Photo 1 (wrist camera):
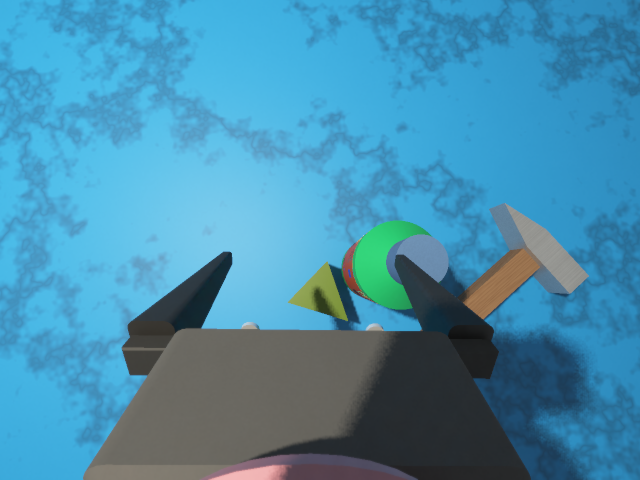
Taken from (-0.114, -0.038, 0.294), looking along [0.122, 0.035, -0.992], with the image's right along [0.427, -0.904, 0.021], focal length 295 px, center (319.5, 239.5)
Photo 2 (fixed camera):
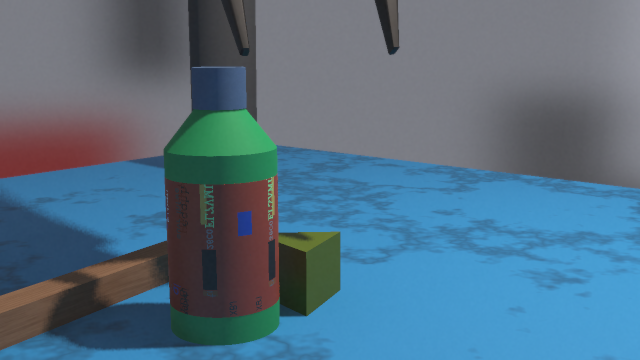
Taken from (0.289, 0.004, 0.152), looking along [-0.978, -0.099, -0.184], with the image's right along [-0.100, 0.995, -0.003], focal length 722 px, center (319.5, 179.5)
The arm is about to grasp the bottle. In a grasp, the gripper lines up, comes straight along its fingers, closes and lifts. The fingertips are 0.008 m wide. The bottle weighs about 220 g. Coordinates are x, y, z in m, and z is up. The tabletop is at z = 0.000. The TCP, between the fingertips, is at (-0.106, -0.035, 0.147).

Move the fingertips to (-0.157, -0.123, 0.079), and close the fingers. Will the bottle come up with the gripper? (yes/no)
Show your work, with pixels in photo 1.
Open fingertips: (339, 384) and (454, 385)
Their height above the table: 0.079 m
Way in: clear.
Between the pads: nothing. They close 0.077 m to the side of it.
Answer: no
